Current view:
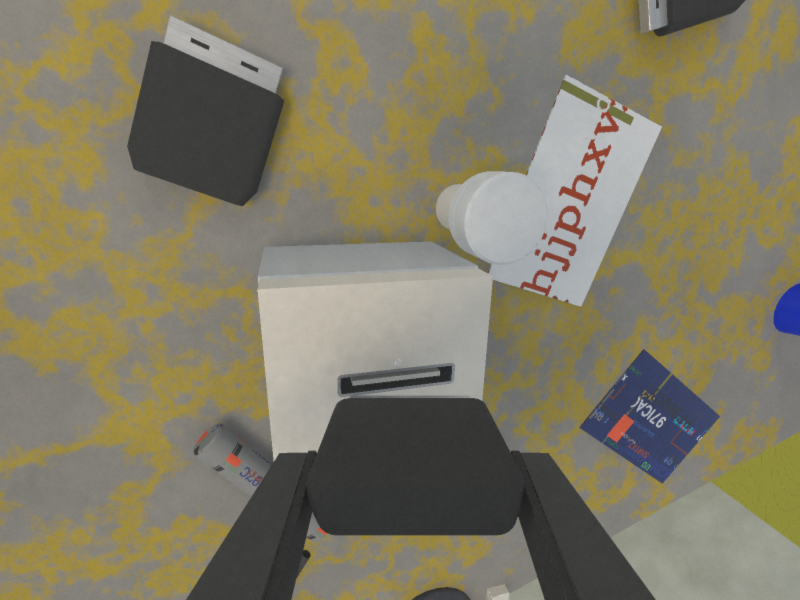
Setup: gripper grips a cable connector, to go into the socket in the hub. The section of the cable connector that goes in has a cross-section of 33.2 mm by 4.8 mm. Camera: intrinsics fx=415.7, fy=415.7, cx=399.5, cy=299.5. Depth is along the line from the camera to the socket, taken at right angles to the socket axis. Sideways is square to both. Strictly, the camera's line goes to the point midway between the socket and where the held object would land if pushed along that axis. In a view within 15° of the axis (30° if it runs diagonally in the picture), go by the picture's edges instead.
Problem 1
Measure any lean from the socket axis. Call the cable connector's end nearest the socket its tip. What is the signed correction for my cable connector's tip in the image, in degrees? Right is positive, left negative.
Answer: -9°
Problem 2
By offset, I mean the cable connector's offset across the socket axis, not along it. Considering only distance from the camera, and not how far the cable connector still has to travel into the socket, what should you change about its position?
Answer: Move it closer to the camera
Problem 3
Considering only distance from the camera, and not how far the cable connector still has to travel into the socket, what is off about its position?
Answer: It is too far from the camera
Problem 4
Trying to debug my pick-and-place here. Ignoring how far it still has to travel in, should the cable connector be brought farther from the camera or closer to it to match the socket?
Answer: Closer
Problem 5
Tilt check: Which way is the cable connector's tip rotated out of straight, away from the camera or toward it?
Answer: The tip is rotated 15° away from the camera.
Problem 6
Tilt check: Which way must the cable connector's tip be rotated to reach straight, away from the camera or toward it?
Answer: The tip must be rotated 15° toward the camera.
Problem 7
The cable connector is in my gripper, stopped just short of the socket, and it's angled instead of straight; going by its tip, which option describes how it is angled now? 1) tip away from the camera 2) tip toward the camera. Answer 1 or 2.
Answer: 1
